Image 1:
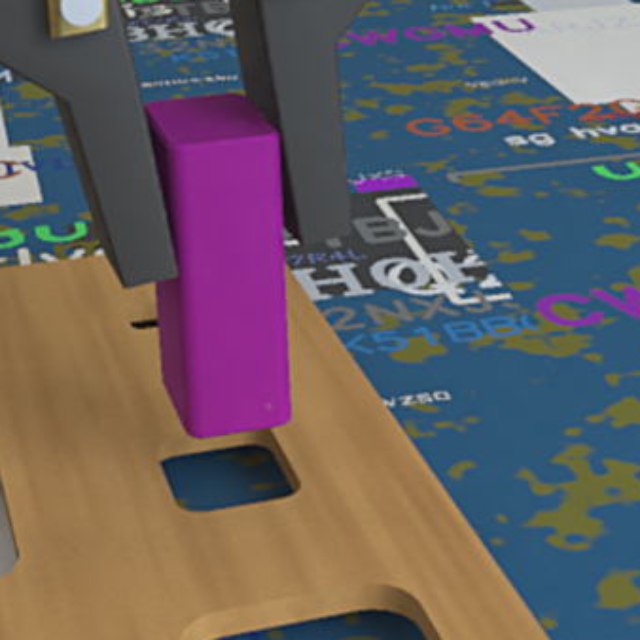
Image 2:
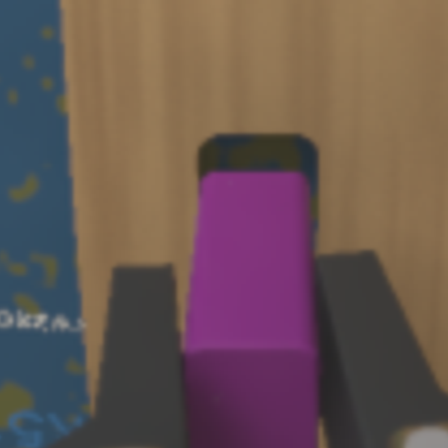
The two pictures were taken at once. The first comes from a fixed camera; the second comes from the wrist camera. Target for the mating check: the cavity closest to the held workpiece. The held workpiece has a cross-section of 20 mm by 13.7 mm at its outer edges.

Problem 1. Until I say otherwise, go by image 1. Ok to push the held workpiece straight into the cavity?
Yes. It's lined up and straight, so slide it straight in.

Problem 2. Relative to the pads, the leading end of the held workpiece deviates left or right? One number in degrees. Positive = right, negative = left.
-6
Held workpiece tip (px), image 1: [225, 401]
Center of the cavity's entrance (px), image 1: [225, 464]
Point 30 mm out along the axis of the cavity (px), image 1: [212, 254]
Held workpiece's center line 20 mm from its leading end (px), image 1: [216, 258]
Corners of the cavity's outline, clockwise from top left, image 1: [148, 437], [265, 418], [307, 494], [181, 516]
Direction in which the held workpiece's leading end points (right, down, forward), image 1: [0.02, 0.94, 0.35]
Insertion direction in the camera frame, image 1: [0.01, 0.93, 0.36]
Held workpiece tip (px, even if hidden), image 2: [255, 238]
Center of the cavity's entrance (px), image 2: [258, 208]
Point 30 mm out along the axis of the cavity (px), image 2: [256, 331]
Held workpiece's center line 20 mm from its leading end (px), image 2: [253, 324]
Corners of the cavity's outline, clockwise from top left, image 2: [195, 133], [319, 132], [318, 277], [200, 278]
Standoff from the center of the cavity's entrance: 9.7 mm
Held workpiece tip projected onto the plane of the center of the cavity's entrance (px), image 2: [255, 202]
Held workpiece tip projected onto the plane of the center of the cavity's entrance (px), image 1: [229, 467]
